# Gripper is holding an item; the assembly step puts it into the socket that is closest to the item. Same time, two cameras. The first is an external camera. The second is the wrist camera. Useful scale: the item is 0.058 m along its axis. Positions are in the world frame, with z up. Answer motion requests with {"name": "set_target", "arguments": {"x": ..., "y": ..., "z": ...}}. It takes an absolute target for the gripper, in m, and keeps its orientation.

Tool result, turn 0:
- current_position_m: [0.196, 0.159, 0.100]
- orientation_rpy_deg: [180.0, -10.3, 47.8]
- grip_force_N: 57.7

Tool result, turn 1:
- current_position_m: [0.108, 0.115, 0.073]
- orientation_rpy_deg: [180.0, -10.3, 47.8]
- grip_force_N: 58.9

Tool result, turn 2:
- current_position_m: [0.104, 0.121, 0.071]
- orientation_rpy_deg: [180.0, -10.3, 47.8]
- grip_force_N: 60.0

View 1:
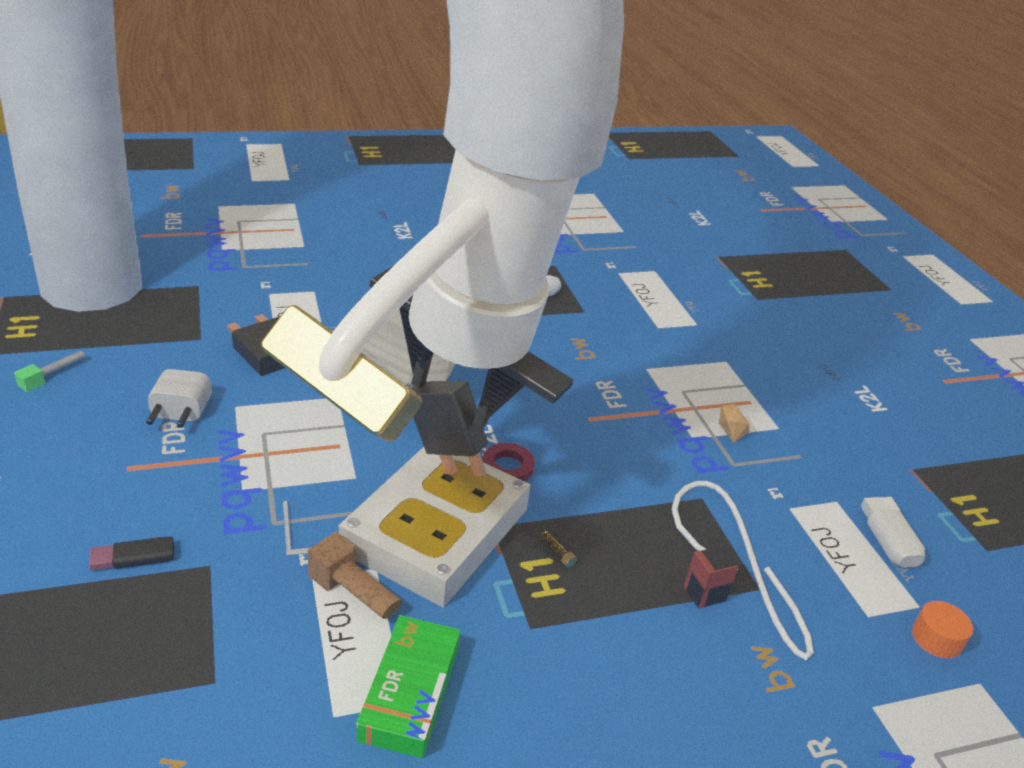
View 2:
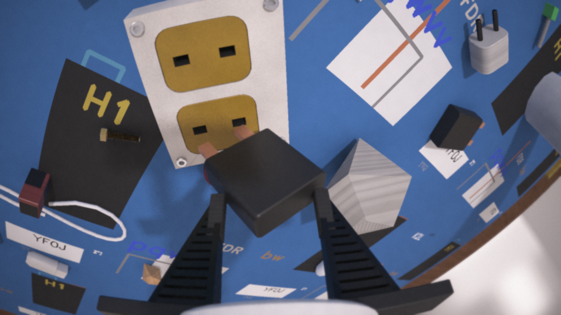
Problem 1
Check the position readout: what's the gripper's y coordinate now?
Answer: 0.121 m
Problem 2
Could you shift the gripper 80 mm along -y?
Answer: {"name": "set_target", "arguments": {"x": 0.104, "y": 0.041, "z": 0.071}}
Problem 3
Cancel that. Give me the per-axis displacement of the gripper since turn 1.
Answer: [-0.004, 0.006, -0.002]
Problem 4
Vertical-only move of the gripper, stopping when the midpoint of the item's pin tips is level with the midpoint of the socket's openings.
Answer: {"name": "set_target", "arguments": {"x": 0.104, "y": 0.121, "z": 0.064}}
